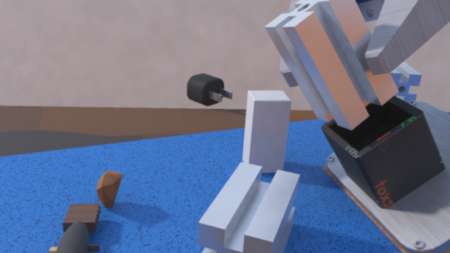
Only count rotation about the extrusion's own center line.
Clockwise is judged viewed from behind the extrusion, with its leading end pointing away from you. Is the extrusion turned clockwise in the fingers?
yes
